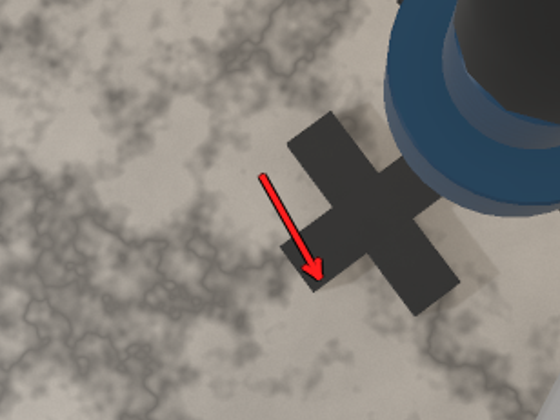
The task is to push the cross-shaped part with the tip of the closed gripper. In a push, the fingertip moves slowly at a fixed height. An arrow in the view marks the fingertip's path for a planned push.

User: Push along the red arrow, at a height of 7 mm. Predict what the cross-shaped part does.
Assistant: It slides, and turns counterclockwise by about 30° (seen from above).
